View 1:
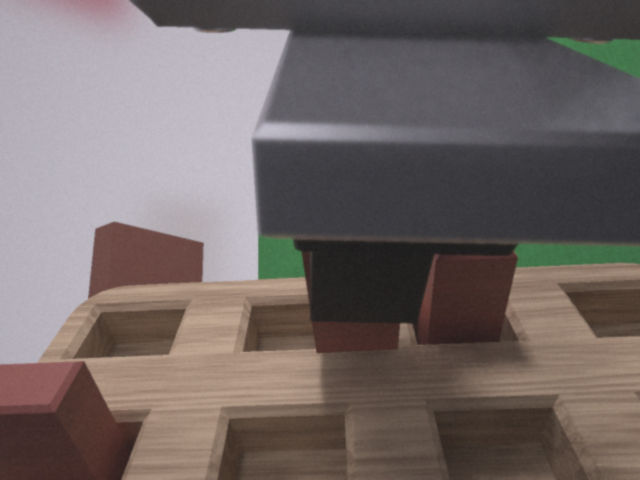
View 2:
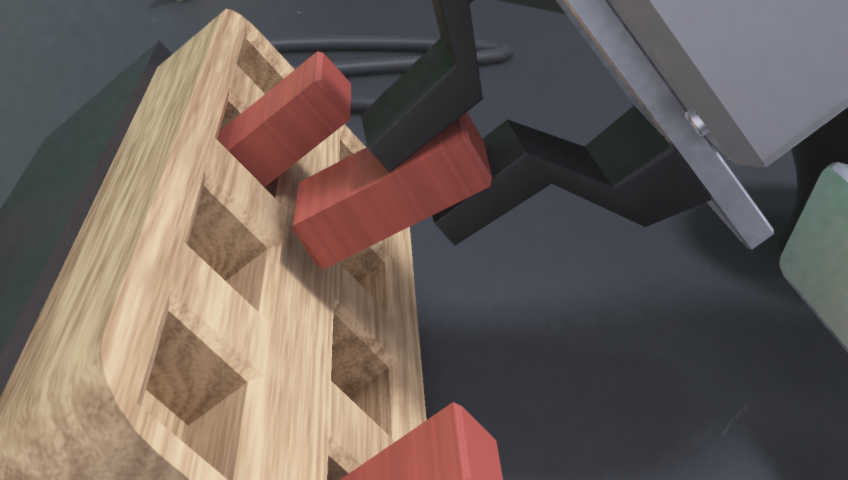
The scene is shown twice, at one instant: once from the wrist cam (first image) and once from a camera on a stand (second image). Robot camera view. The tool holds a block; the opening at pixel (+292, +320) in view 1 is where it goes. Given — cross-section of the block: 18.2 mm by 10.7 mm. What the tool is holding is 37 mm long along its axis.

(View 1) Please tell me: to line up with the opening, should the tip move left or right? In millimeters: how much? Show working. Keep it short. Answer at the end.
Tip at (355, 333), opening at (292, 320)
Gap along the axis ≈ 5.6 mm
Pushed straight in, it lands at (355, 350)
Its miss has a component of 60.3 px right
Scale that way ≈ 3.98 px/mm
Offset = 60.3 / 3.98 = 15.2 mm
Answer: Left, 15.2 mm

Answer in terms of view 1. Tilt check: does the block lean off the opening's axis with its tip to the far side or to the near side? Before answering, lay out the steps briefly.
If it were straight, the block would be seen about 45° from end-on
It's seen about 34° from end-on
Its back end leans 45 - 34 = 11° to the near side, so its tip points to the far side
Answer: Far side

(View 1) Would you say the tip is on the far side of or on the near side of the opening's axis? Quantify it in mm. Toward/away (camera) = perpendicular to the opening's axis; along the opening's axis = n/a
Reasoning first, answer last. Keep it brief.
View 1: tip at (355, 333), opening at (292, 320)
View 2: tip at (307, 226), opening at (237, 243)
Let g be the gap along the axis, d the offset away from view 1's camera, and s the offset to the right in view 1
s ≈ 15.1 mm
In view 1 it looks -5.0 mm out along the axis: 0.73 g + 0.68 d - 0.06 s = -5.0
In view 2 it looks 12.3 mm out along the axis: 0.92 g - 0.14 d + 0.36 s = 12.3
Solving: g = 5.6 mm, d = -12.1 mm
Answer: Near side, 12.1 mm

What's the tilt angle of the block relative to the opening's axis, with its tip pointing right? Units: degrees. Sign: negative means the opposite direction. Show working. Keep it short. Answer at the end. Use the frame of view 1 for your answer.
Tip at (355, 333)
10 mm back along its center line: (354, 307)
If it were straight, that would be at (354, 301)
The difference has a component of 1.1 px left
At about 4.56 px/mm, that's 1.1 / 4.56 = 0.2 mm
Its back end leans asin(0.2 / 10) = 1° that way, so its tip points right
Answer: 1
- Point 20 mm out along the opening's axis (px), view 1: (285, 258)
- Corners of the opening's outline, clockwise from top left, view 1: (250, 300), (338, 297), (341, 343), (241, 347)
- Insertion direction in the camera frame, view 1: [0.06, 0.83, 0.55]
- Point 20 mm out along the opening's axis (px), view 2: (322, 176)
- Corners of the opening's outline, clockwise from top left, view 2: (211, 180), (274, 243), (265, 312), (193, 244)
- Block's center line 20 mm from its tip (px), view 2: (398, 180)
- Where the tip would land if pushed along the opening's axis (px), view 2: (285, 243)
